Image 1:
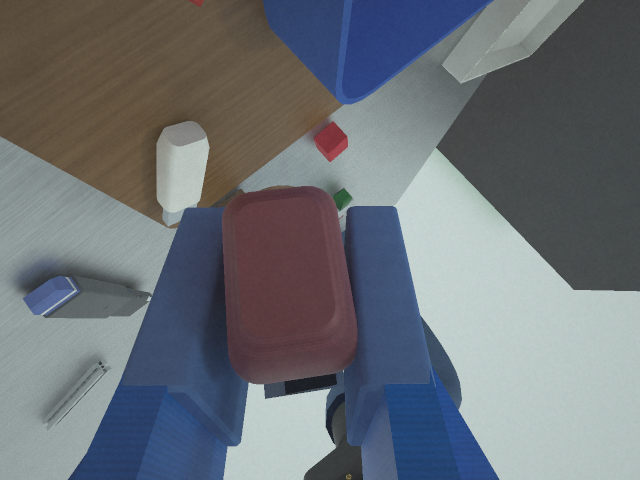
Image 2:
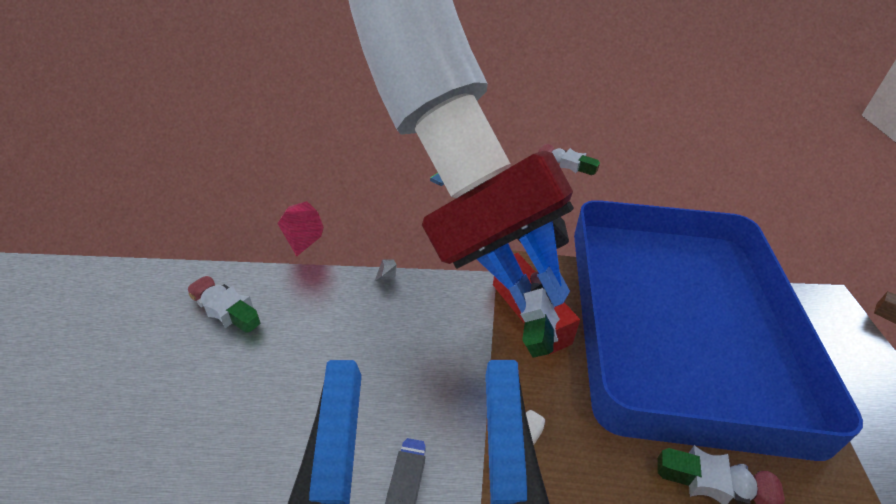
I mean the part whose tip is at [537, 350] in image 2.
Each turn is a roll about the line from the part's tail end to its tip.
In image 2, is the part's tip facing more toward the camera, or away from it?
toward
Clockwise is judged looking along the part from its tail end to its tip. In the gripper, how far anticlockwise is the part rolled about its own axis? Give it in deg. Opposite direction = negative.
8
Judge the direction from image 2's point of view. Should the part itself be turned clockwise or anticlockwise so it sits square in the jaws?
anticlockwise
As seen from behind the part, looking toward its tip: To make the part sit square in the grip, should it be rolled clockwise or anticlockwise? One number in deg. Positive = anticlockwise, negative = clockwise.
-8
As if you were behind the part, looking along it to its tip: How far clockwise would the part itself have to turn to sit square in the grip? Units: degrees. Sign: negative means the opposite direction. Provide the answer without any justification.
8
